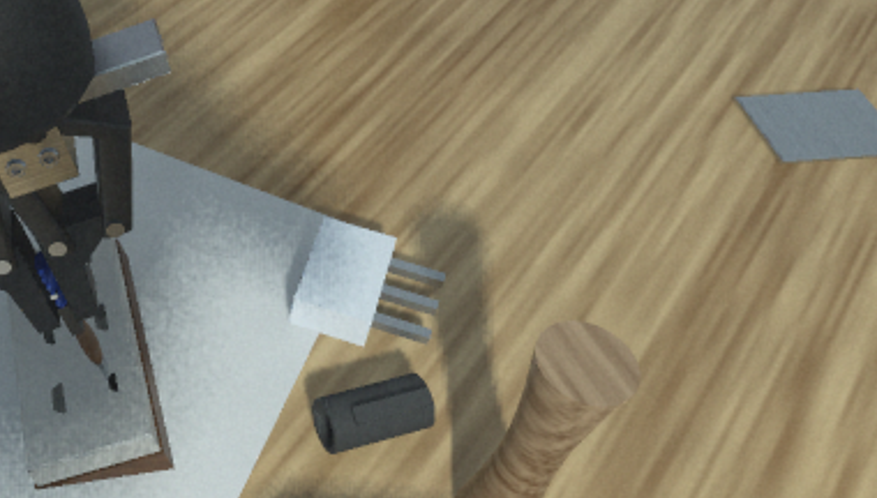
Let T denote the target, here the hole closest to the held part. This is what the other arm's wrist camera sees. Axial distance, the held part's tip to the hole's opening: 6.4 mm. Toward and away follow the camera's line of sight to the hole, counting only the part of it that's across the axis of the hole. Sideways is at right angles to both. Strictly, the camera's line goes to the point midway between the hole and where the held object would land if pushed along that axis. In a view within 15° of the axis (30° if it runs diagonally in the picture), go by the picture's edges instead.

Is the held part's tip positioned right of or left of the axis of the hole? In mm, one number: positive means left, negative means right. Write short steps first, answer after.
Tip at (106, 371), hole at (112, 382)
Gap along the axis ≈ 6.4 mm
Pushed straight in, it lands at (112, 382)
Its miss has a component of 0.1 px left
Scale that way ≈ 3.5 px/mm
Offset = 0.1 / 3.5 = 0.0 mm
Answer: 0.0

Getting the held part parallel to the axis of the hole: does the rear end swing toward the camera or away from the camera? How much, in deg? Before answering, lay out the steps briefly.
If it were straight, the held part would be seen about 34° from end-on
It's seen about 50° from end-on
Its rear end leans 50 - 34 = 16° away from the camera, so its tip points toward the camera
Answer: Toward, 16 degrees
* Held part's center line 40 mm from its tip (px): (46, 270)
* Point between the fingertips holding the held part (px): (67, 306)
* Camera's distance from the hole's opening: 29.9 cm
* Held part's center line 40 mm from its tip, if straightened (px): (63, 294)
